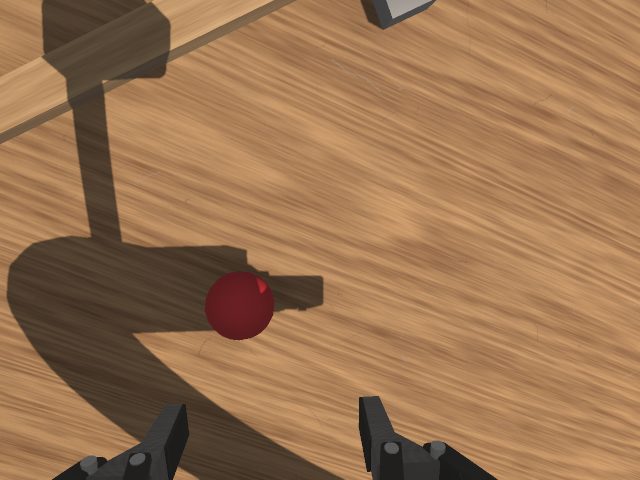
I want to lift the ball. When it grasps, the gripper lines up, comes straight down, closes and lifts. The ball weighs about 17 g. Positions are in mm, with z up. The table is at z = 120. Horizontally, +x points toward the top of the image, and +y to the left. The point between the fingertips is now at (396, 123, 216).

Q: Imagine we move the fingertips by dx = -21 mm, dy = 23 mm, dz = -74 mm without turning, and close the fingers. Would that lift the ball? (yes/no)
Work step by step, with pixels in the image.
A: Open fingertips: (184, 362) and (301, 358)
Their height above the table: 22 mm
Way in: clear.
Between the pads: nothing. They close 7 mm to the side of it.
Answer: no

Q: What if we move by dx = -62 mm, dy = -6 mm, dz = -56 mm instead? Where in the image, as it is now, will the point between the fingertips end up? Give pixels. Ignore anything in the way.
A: (295, 441)

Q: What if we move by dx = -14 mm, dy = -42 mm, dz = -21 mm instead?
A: (369, 407)

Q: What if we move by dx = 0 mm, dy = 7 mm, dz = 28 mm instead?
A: (247, 474)

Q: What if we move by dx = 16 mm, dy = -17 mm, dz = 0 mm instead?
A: (316, 379)

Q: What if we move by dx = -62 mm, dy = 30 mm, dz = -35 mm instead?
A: (222, 474)

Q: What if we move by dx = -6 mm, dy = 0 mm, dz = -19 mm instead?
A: (277, 398)

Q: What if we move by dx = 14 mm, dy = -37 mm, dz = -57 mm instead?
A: (351, 316)

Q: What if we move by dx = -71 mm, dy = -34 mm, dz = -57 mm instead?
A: (343, 452)
